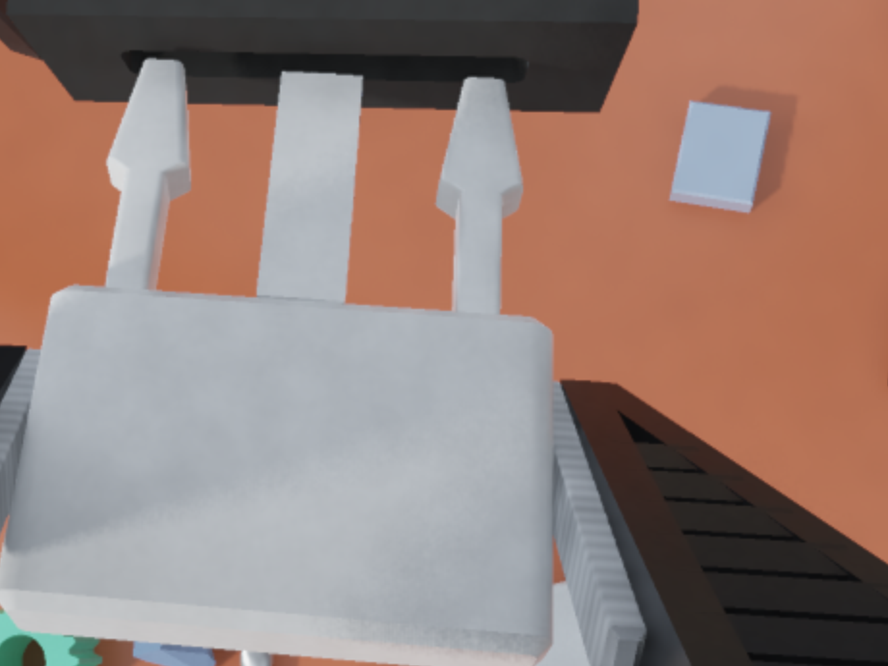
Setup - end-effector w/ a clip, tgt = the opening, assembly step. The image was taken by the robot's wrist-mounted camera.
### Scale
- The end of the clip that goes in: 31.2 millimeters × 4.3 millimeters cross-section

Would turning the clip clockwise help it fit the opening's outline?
No.
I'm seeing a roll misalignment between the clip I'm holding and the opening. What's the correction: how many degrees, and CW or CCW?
4° CCW
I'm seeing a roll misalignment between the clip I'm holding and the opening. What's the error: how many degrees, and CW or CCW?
4° CW
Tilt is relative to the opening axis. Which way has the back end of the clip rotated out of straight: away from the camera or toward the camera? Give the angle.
Toward the camera, 19°
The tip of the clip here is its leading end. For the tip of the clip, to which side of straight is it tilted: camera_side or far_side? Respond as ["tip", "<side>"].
["tip", "far_side"]
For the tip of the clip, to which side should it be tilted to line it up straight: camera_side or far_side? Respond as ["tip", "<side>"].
["tip", "camera_side"]
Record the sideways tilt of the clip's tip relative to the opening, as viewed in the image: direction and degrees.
Right, 2°
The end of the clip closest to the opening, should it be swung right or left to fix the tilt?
It should be swung left.
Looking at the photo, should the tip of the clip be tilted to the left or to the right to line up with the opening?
To the left.
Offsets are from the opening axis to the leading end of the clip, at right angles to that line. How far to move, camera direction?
2 mm away from the camera.
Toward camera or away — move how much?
2 mm away from the camera.
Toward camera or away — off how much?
2 mm toward the camera.
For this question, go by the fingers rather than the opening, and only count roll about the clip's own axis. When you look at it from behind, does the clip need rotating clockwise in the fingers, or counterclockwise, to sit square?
clockwise
